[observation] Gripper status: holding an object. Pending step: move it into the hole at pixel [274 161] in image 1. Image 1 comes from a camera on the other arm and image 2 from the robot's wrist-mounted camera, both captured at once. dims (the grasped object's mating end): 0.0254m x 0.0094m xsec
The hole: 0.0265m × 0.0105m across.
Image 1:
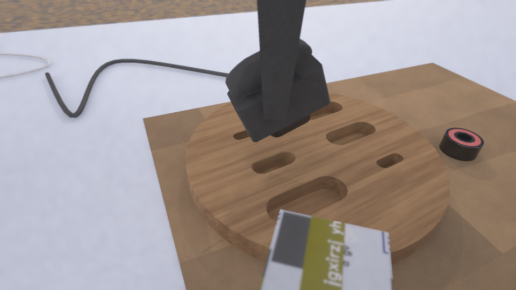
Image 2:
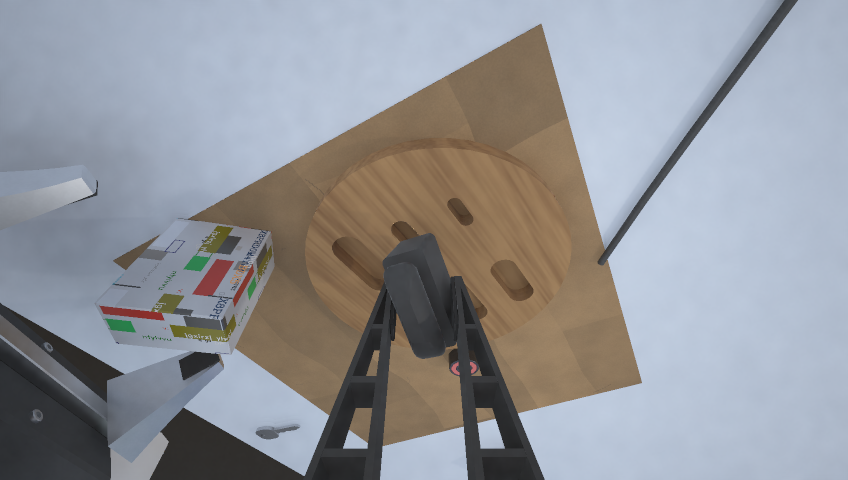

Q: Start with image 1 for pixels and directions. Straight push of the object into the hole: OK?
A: No. Swing the object's tail end 19 degrees to the right and 15 degrees away from the viewer, pivoting on its leading end. Turn it 12 degrees anticlockwise, as seen from its tail end. Move the object 7.3 mm to the left and 13.1 mm toward the viewer. Then guide it straight in.
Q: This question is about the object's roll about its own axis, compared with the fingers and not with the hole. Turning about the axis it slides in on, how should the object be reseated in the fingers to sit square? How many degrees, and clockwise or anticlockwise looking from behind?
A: 21 degrees clockwise
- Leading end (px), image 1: (290, 124)
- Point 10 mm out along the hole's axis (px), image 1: (274, 147)
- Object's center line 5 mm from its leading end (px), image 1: (288, 118)
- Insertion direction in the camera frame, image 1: [-0.02, 0.79, 0.61]
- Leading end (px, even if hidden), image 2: (435, 272)
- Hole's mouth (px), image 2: (410, 240)
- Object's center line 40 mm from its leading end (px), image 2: (415, 311)
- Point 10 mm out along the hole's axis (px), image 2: (409, 252)
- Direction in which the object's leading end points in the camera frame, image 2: [0.23, -0.30, 0.93]
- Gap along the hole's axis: 16.7 mm
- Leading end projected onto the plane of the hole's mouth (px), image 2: (434, 251)
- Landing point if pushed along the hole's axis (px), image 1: (288, 148)
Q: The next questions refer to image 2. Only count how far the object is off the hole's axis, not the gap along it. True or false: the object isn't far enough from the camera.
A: False
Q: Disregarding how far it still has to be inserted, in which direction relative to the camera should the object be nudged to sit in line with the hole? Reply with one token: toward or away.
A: toward
